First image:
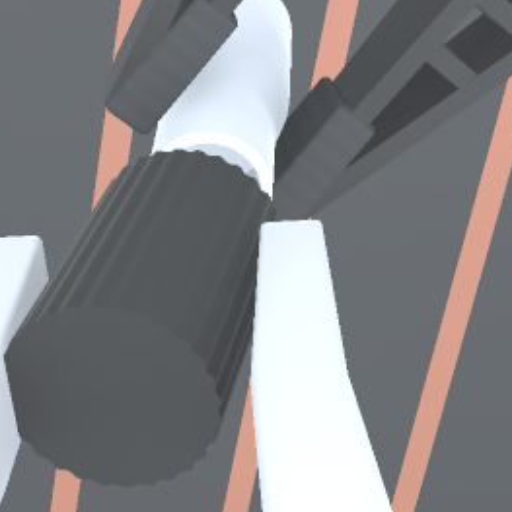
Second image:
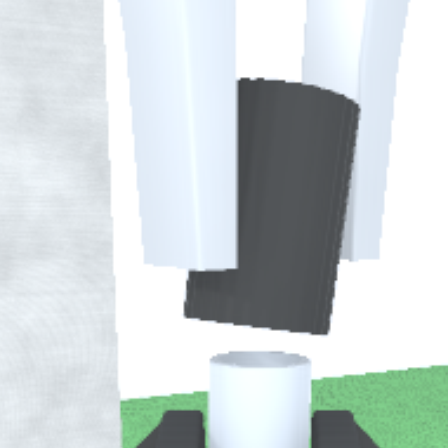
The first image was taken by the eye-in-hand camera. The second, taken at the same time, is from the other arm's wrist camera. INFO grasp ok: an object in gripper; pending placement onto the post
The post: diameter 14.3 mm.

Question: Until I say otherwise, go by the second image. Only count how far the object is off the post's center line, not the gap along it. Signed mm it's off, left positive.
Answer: 0.6 mm
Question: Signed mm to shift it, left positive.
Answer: -0.6 mm
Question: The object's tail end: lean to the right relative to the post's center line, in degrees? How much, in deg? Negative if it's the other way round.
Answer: +6
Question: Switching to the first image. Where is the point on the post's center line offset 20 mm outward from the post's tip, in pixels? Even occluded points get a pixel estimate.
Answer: (195, 284)
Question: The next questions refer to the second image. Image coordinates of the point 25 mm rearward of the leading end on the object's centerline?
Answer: (279, 139)
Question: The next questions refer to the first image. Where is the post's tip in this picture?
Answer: (208, 189)
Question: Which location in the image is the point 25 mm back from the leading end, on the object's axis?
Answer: (125, 366)
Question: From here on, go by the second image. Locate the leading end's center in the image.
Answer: (256, 326)
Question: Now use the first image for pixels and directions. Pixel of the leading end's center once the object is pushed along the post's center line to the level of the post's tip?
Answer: (194, 213)
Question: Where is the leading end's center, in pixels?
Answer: (191, 230)
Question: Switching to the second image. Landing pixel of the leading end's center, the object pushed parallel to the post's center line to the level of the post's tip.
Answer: (255, 354)
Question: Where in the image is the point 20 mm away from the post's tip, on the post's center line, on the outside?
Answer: (262, 206)
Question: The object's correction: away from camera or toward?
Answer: Toward the camera.
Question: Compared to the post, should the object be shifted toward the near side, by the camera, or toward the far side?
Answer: Toward the near side, 3.5 mm.
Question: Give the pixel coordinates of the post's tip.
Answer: (260, 358)
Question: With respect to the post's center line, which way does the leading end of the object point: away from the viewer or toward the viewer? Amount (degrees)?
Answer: toward, 7 degrees
